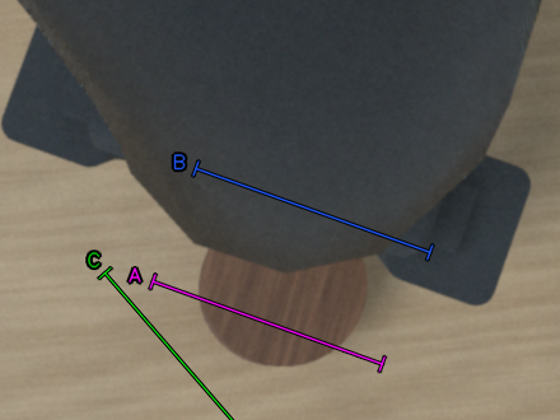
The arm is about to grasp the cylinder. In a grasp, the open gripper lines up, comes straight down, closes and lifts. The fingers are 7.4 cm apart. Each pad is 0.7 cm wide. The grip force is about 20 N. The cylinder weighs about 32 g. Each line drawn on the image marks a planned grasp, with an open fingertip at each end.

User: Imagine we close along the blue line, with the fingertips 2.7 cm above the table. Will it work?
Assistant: No
